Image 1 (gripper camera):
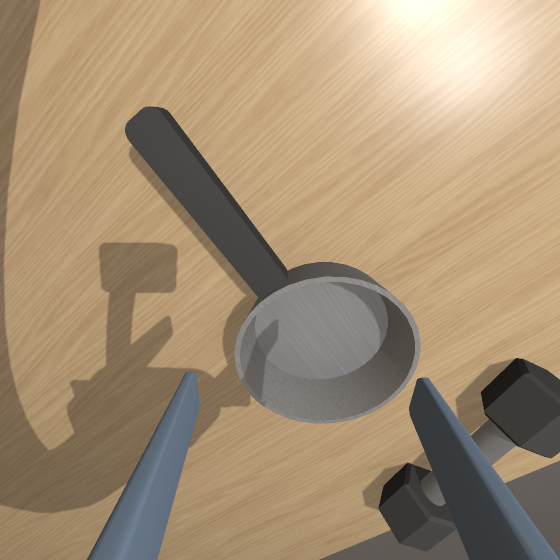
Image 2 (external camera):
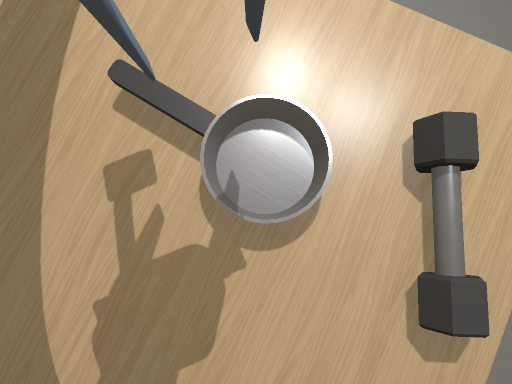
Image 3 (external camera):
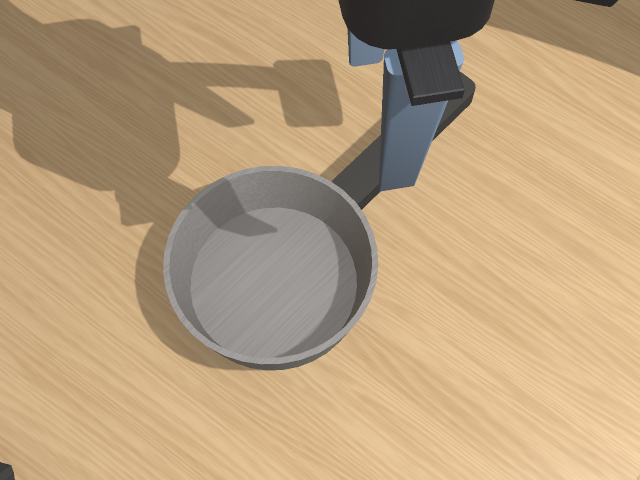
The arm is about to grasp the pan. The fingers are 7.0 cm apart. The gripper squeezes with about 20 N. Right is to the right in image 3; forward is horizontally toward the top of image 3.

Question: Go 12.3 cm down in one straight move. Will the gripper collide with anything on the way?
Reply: Yes.
